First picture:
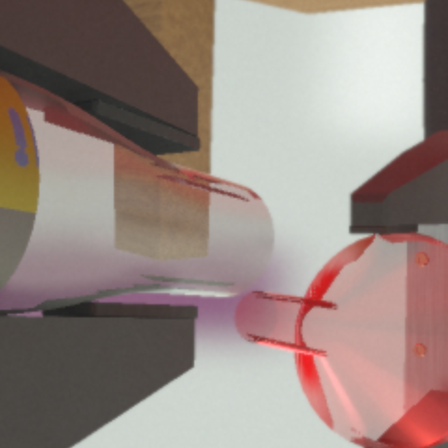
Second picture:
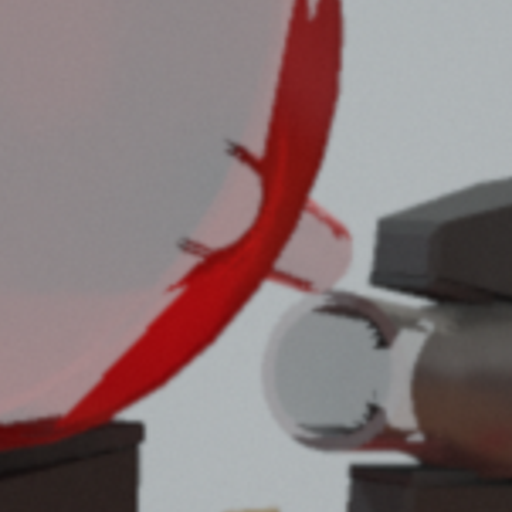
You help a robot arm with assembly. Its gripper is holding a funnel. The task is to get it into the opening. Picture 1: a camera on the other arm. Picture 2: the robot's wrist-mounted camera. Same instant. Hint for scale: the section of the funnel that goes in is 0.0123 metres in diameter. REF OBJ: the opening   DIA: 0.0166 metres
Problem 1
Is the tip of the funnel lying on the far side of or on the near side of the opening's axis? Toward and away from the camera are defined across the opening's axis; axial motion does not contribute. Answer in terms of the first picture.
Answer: near side
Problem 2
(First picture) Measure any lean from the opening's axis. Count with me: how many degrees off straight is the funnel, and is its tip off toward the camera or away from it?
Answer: 4 degrees, away from the camera.
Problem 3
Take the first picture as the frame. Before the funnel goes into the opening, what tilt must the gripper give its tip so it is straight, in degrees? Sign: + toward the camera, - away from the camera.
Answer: +4°
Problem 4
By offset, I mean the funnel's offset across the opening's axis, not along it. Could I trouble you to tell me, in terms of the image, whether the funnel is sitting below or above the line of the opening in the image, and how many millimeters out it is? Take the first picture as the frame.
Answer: Below, 13.4 mm
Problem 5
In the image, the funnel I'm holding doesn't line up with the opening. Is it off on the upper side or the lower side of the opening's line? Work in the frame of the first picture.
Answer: lower
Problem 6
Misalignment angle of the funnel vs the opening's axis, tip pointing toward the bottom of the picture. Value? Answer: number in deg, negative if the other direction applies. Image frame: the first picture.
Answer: -5
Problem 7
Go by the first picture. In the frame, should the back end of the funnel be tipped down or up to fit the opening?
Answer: up
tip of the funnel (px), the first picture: [255, 316]
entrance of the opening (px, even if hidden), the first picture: [224, 239]
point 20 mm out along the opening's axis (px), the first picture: [279, 249]
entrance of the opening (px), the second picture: [331, 370]
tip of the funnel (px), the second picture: [314, 253]
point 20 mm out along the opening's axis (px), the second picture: [249, 360]
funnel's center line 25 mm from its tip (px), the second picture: [217, 200]
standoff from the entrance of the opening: 9.4 mm
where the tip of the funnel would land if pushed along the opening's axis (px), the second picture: [350, 263]
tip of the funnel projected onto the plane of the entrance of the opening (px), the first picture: [228, 316]
